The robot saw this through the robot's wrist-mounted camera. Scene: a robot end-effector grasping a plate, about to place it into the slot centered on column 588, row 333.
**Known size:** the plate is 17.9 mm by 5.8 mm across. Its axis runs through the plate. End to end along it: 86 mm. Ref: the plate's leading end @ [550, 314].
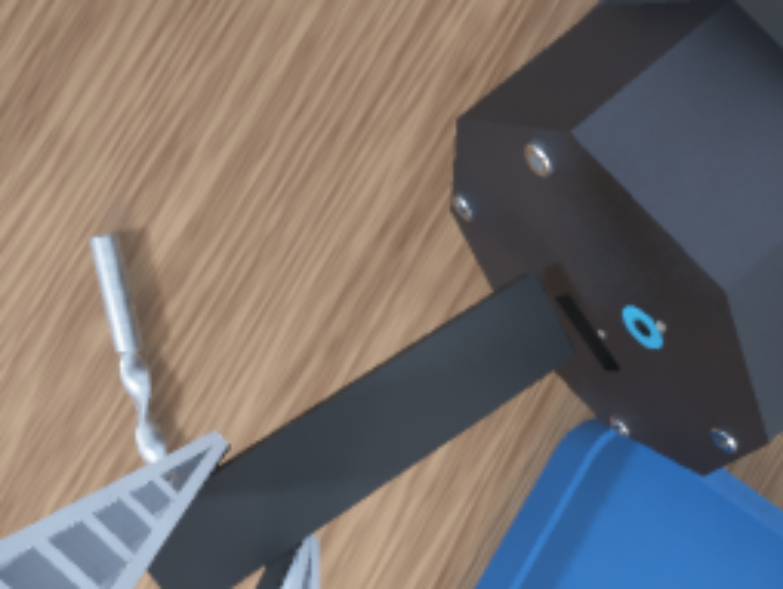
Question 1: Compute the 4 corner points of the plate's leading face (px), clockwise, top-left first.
[522, 273], [534, 270], [577, 354], [564, 354]

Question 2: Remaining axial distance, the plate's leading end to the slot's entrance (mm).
8.2 mm

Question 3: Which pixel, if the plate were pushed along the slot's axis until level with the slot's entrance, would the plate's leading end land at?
[580, 287]

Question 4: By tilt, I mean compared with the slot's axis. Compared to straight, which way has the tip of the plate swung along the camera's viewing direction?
Away from the camera

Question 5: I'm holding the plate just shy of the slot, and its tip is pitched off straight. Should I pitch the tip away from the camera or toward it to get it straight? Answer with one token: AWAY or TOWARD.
TOWARD

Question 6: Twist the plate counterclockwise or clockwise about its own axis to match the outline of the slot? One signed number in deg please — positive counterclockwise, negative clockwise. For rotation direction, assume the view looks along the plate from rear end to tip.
2

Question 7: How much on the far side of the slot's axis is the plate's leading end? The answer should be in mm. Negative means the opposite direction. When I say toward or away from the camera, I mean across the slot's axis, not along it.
-12.0

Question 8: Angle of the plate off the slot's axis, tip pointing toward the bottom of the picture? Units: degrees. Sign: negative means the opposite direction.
7

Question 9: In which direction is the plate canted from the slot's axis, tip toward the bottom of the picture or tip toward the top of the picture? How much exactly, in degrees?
Down, 7°

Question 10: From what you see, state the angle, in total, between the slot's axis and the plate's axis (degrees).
8°
